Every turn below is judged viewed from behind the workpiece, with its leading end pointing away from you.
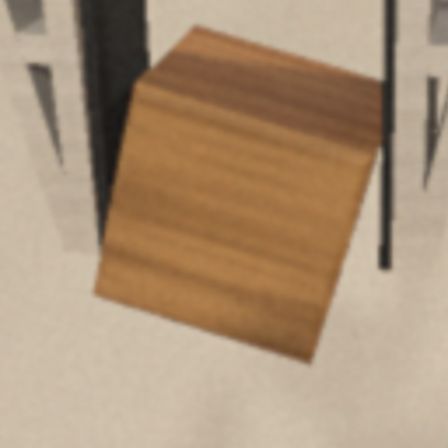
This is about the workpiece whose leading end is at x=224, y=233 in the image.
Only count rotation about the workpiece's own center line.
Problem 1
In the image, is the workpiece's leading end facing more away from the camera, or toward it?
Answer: toward

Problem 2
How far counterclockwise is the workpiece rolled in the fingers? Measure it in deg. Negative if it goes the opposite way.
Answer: 15.3

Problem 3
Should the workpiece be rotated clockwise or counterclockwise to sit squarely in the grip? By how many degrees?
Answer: clockwise, 15.3°
